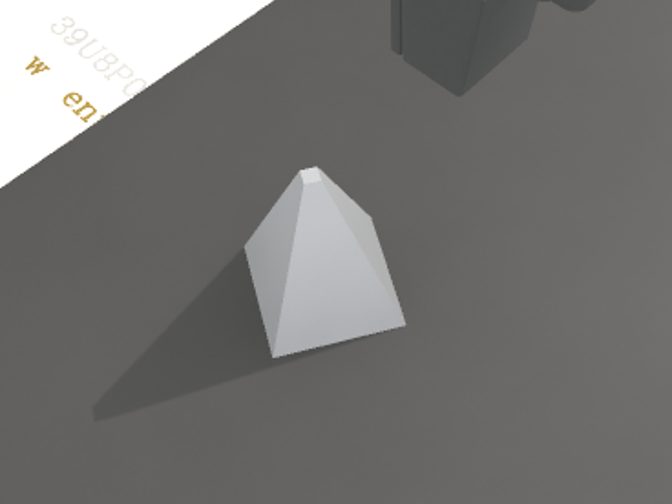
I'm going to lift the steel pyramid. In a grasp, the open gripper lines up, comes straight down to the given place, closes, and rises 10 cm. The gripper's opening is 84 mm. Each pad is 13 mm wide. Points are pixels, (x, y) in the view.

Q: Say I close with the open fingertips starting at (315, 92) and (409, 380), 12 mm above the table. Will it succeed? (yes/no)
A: yes
